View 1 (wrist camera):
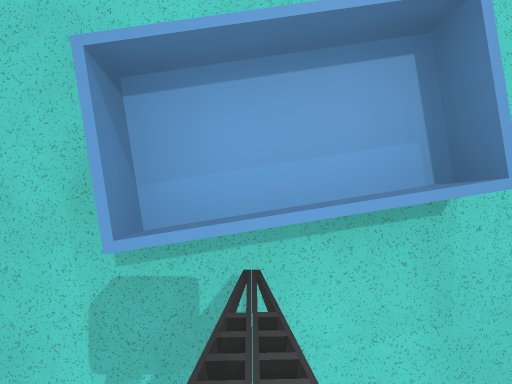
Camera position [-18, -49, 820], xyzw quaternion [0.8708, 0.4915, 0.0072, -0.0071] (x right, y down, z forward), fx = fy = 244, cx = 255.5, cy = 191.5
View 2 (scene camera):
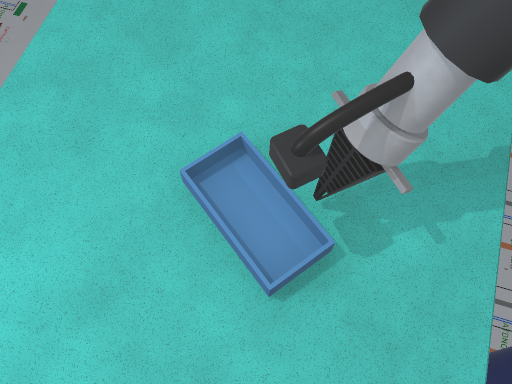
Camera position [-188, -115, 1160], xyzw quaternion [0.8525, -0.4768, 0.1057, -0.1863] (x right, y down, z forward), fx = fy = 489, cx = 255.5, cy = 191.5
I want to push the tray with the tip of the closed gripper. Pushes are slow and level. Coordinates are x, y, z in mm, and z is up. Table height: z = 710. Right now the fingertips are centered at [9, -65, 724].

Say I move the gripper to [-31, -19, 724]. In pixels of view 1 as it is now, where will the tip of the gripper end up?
[299, 126]

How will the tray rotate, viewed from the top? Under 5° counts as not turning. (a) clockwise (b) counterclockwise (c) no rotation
c
